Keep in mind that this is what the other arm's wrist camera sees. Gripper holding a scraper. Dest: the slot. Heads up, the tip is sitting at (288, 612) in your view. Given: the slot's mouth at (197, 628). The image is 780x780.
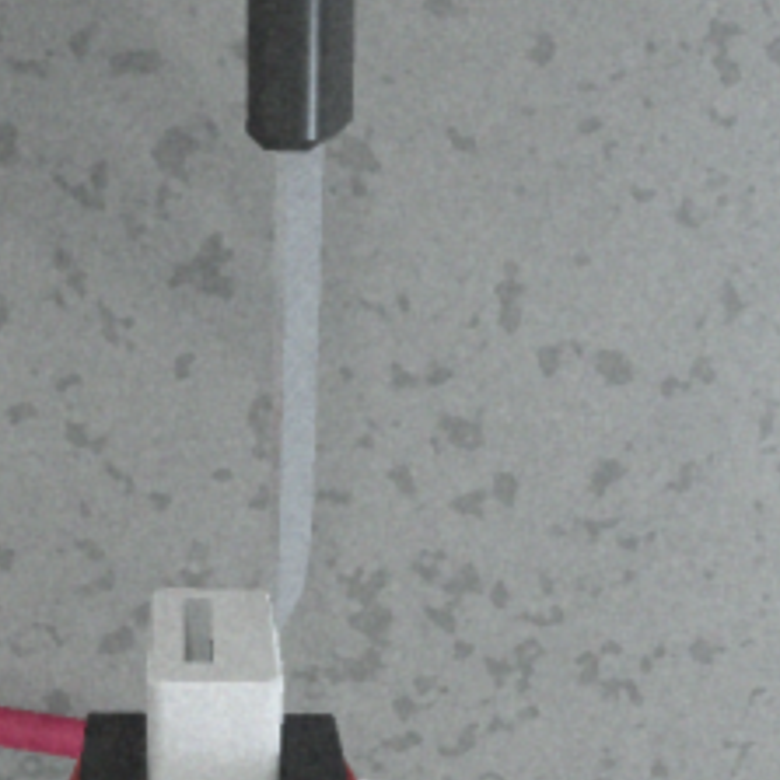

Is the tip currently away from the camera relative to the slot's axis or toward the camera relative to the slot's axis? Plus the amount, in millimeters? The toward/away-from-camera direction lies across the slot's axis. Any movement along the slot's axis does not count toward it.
Away, 5.4 mm

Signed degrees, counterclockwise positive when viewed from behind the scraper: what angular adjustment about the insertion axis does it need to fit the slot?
+20

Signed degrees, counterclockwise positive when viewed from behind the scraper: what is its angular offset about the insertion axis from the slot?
-20

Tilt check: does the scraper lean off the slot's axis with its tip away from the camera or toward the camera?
Away

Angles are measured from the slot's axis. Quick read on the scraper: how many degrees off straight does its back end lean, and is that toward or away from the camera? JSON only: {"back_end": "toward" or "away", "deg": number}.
{"back_end": "toward", "deg": 3}

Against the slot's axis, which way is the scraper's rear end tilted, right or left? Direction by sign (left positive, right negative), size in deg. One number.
+1

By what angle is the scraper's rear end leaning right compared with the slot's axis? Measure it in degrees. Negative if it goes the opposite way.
-1

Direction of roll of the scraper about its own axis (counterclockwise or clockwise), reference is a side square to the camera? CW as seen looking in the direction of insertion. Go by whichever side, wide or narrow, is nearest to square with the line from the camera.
Clockwise

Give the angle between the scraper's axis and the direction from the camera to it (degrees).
60°

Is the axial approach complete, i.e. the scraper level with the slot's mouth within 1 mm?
Yes

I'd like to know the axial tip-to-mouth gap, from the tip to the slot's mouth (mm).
0.5 mm

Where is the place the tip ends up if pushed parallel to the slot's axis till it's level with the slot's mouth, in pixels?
(288, 615)

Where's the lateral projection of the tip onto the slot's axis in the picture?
(197, 625)

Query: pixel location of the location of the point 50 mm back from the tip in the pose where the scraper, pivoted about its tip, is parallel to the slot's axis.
(304, 286)
